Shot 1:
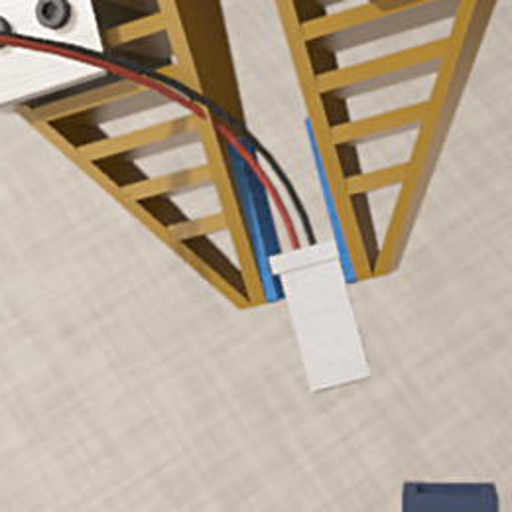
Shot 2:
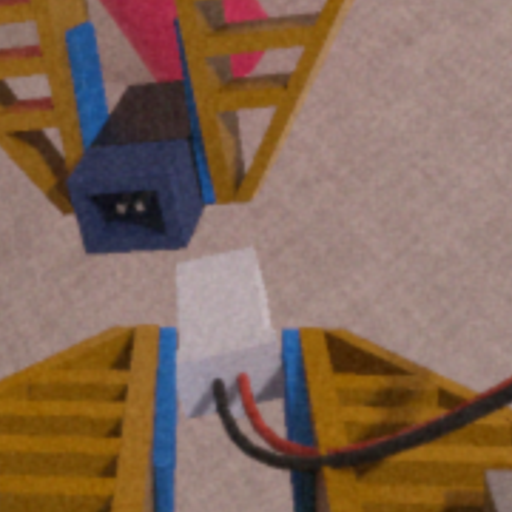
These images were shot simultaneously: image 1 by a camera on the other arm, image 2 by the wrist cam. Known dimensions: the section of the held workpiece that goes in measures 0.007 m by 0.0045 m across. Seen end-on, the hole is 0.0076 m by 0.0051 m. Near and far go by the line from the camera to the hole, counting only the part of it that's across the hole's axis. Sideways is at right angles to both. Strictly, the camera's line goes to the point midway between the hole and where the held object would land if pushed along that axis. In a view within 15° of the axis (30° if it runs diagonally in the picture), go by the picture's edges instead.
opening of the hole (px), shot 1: [449, 489]
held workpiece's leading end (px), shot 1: [342, 384]
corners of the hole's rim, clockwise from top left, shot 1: [416, 484], [481, 485], [483, 494], [416, 493]
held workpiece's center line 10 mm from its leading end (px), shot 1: [320, 301]
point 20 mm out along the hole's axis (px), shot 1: [447, 314]
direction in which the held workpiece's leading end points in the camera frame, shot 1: [0.26, 0.96, -0.07]
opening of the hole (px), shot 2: [126, 215]
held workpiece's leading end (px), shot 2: [220, 275]
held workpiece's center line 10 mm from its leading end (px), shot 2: [226, 336]
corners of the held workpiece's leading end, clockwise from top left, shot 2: [176, 262], [252, 244], [265, 288], [189, 306]
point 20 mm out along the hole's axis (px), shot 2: [65, 327]
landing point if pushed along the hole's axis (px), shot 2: [246, 210]
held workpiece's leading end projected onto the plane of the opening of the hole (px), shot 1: [343, 487]
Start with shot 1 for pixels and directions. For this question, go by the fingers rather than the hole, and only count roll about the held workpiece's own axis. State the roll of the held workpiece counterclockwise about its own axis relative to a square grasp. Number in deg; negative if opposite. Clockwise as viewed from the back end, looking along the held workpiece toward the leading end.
14
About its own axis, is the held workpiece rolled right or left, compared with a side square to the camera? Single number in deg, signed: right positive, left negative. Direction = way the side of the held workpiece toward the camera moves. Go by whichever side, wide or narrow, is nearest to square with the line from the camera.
-4
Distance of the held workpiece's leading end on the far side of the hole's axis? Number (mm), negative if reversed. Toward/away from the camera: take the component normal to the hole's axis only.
0.9
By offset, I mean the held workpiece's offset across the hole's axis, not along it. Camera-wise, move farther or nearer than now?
Nearer
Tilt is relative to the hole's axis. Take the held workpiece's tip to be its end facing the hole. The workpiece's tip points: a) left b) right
b
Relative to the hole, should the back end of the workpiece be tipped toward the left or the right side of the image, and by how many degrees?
Toward the right side, 15 degrees
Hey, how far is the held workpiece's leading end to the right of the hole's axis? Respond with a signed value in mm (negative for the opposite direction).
-12.3
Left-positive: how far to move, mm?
-12.3 mm
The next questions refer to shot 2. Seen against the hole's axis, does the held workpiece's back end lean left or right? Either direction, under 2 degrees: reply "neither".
right
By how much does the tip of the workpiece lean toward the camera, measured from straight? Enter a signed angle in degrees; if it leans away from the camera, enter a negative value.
-8°
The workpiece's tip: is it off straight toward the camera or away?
Away, by 8°.
